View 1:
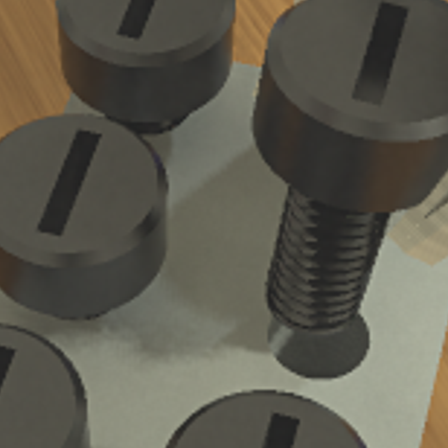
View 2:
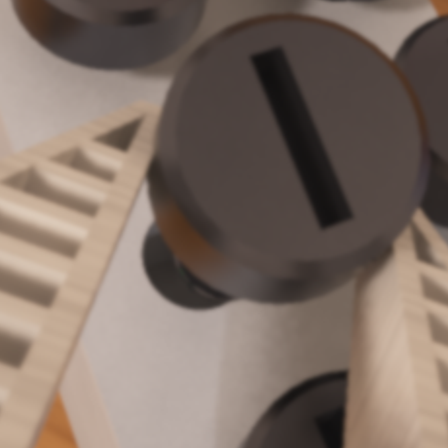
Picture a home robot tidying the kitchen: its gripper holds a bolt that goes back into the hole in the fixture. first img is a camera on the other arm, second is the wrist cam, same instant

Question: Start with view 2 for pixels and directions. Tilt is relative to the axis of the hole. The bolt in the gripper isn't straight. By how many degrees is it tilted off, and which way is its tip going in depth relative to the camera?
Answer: 7.2°, tip away from the camera

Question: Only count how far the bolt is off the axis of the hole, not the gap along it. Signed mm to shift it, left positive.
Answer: 4.1 mm

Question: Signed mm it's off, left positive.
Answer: -4.1 mm
